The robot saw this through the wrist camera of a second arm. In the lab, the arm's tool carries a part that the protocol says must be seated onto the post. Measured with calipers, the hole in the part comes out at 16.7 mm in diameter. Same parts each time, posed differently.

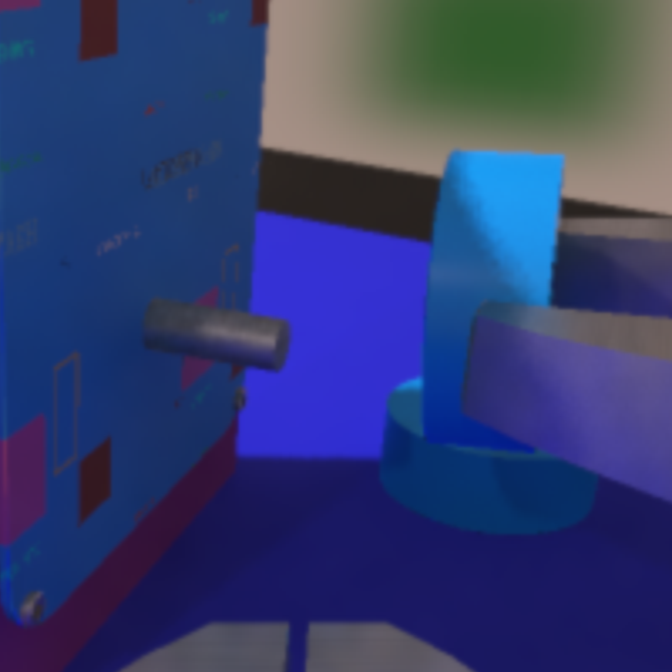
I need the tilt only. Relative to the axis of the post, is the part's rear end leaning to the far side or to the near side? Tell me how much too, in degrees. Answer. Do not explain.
3° to the far side
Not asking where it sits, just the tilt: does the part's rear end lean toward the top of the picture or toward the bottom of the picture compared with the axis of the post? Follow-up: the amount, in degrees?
5° up
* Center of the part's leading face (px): (441, 298)
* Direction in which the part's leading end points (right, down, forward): [-0.97, -0.10, 0.21]

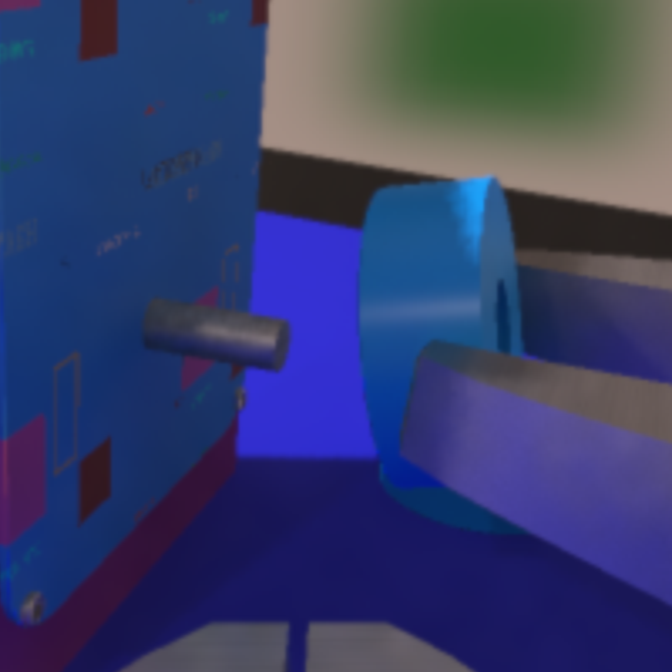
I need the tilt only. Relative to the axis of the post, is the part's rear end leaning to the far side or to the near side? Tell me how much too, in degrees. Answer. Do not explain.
2° to the near side
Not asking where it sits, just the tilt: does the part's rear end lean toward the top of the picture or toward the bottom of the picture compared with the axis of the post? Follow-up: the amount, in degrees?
13° up
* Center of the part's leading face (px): (394, 339)
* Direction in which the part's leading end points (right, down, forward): [-0.95, 0.04, 0.30]

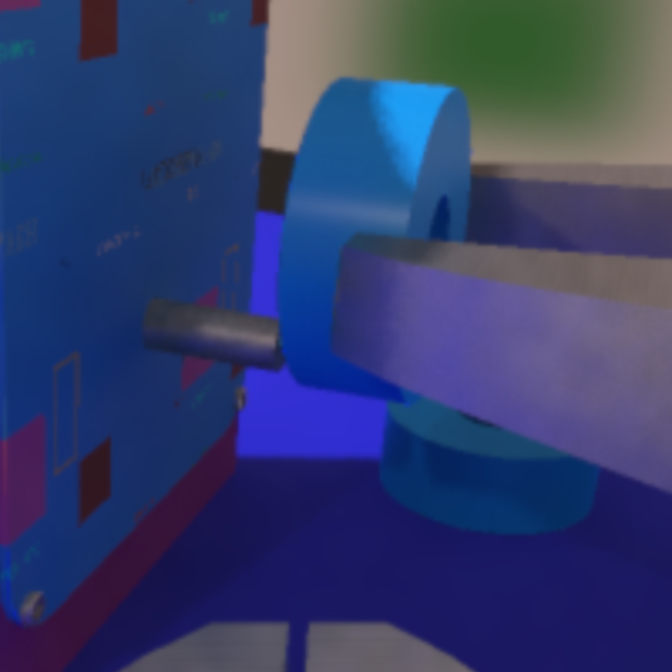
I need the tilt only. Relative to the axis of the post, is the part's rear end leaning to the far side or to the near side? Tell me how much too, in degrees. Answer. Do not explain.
2° to the near side
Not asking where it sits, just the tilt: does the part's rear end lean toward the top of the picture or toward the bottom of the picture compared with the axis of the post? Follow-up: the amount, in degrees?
1° up
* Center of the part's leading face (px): (327, 235)
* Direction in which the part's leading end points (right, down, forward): [-0.95, -0.17, 0.28]

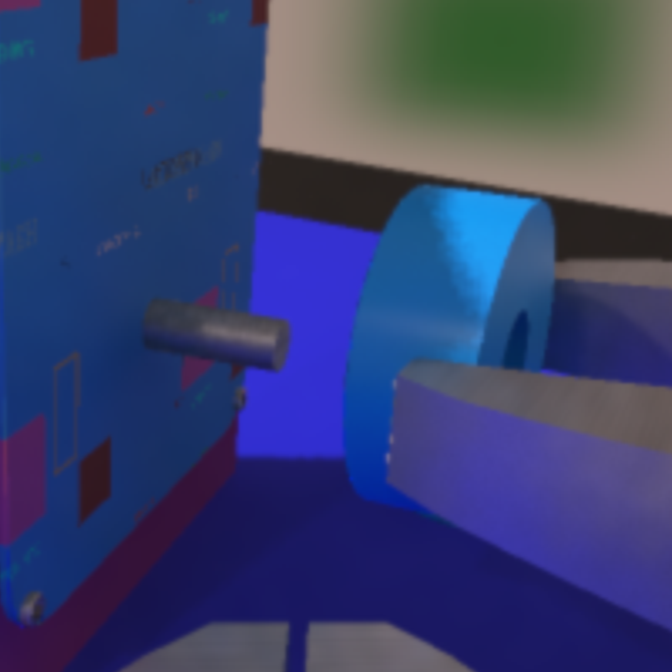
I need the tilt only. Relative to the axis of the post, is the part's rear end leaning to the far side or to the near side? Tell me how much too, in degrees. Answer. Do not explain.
6° to the near side
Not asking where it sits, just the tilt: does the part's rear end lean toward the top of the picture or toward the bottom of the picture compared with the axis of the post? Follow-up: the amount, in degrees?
1° down
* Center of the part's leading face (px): (400, 345)
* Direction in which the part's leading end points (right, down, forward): [-0.91, -0.20, 0.35]

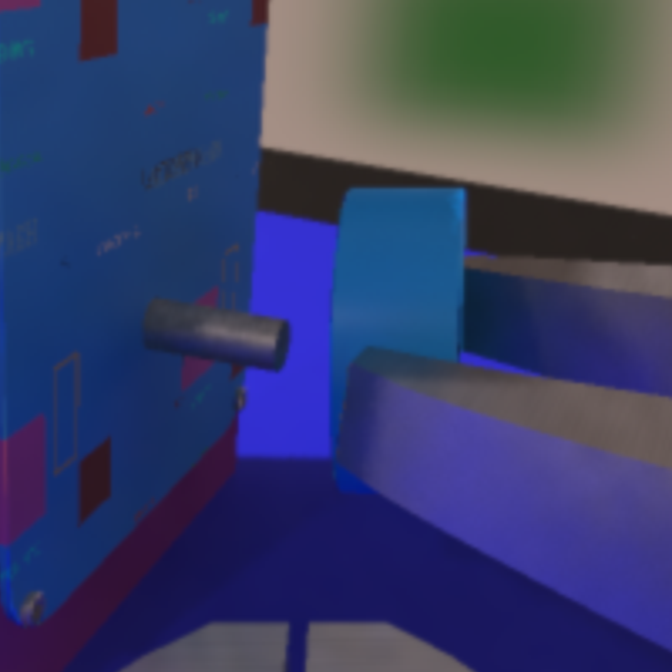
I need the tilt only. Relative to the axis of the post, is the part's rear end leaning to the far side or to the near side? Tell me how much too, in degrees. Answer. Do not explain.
6° to the far side
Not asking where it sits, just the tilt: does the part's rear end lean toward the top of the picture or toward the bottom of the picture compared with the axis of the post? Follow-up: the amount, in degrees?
8° up
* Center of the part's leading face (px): (347, 341)
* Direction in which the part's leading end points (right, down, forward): [-0.99, -0.04, 0.15]

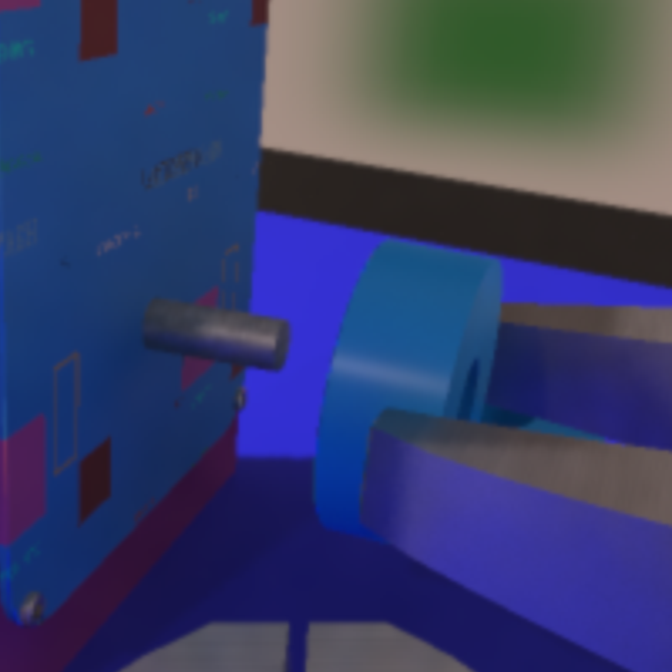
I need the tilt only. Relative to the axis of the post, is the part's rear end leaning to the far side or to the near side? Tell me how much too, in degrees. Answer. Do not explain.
1° to the near side
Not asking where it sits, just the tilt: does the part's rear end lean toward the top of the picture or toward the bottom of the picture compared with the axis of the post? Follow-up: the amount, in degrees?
2° down
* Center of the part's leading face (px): (360, 385)
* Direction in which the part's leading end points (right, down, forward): [-0.94, -0.22, 0.26]

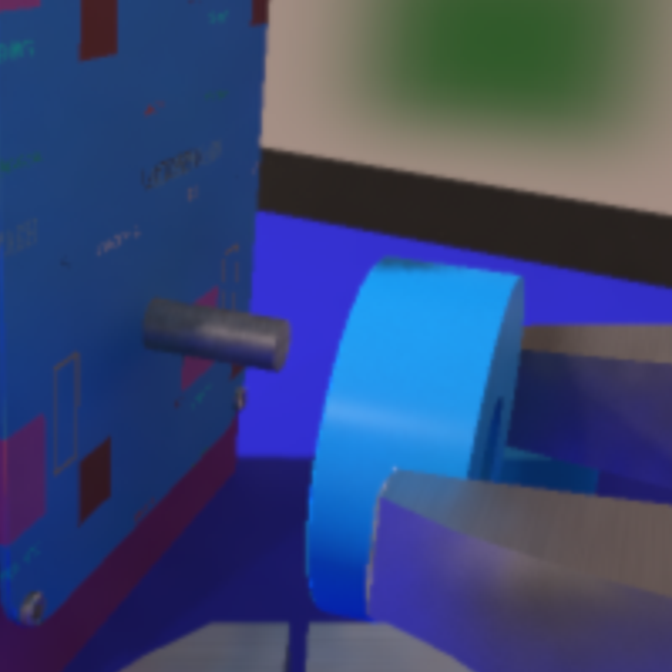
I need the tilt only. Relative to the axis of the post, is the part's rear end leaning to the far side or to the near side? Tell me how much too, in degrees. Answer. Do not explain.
0°
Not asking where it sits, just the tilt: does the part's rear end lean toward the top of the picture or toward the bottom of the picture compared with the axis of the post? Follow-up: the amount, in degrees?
0°
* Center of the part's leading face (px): (359, 434)
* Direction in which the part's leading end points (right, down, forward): [-0.95, -0.18, 0.25]
